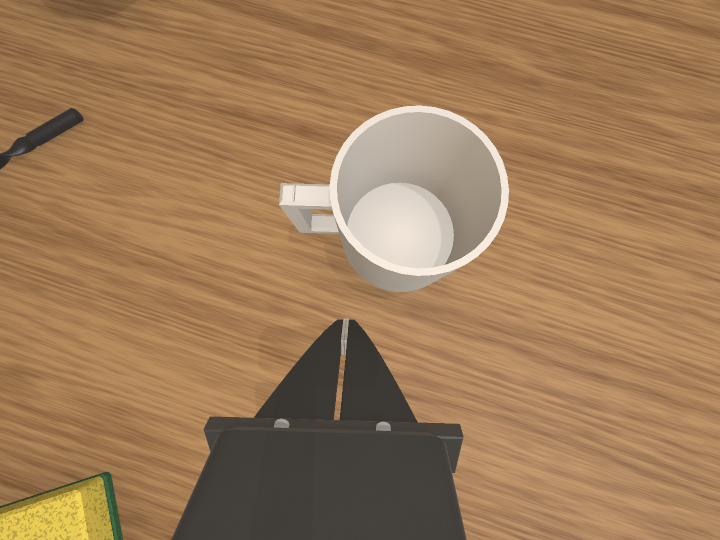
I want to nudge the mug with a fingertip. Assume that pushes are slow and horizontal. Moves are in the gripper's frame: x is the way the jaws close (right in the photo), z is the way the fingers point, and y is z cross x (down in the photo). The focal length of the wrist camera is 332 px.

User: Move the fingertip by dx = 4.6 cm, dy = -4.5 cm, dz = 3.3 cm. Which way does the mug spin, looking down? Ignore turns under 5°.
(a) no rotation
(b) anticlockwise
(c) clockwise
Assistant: b

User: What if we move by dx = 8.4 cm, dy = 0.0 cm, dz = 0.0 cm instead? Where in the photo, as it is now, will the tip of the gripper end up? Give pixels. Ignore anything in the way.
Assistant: [500, 328]

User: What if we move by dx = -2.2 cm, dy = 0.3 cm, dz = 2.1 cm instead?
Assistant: [311, 307]

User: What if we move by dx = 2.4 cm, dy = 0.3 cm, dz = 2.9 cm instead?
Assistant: [387, 301]
